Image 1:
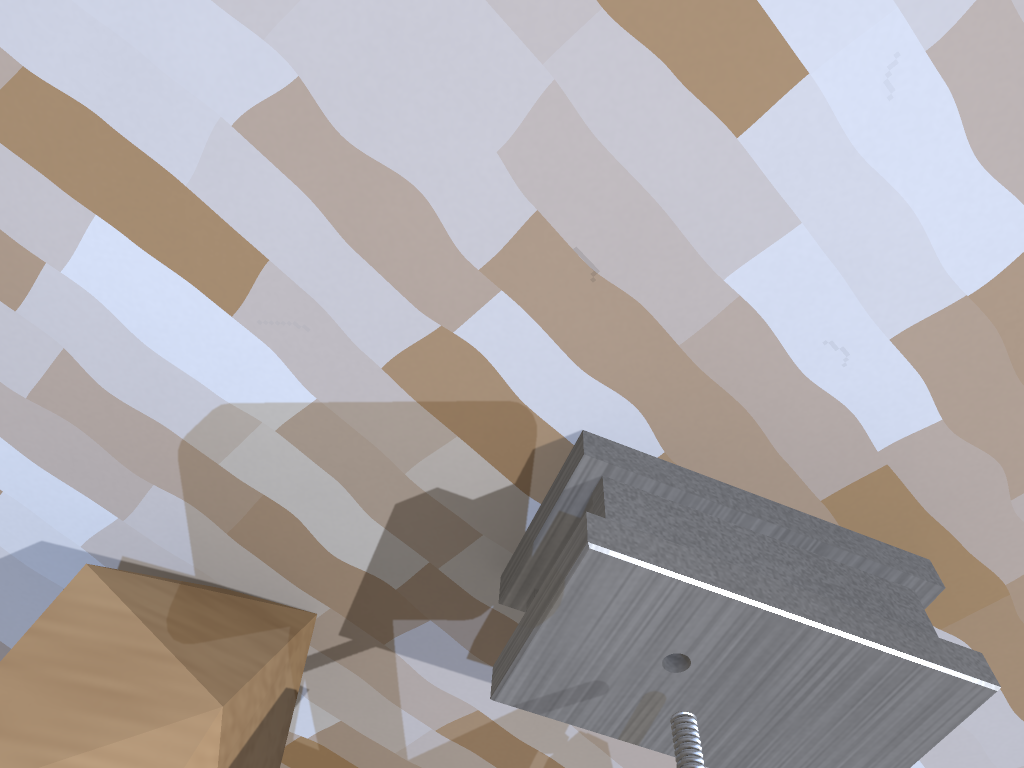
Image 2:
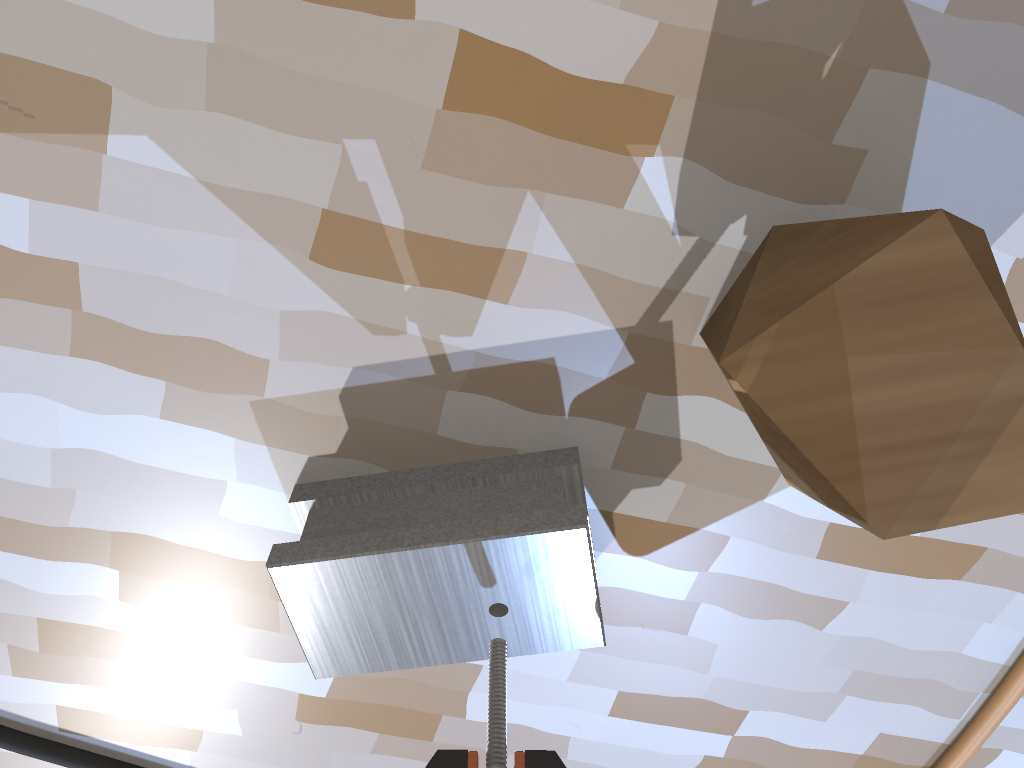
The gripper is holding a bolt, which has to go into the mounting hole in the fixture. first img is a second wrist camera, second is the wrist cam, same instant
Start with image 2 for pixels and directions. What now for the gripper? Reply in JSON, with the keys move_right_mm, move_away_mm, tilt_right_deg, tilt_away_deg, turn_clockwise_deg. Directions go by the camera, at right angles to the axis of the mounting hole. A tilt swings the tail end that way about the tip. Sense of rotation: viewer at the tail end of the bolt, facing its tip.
{"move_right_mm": 0.0, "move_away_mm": 0.2, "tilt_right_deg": 0, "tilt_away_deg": 0, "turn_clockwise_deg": 0}
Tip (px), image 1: [683, 718]
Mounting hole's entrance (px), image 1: [676, 663]
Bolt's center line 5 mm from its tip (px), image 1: [689, 760]
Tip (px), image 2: [498, 643]
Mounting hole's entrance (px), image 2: [498, 610]
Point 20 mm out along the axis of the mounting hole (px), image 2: [497, 711]
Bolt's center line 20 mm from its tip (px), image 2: [496, 755]
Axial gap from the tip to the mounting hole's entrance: 7 mm
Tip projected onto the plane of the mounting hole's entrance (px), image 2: [498, 609]
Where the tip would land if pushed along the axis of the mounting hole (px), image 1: [675, 664]
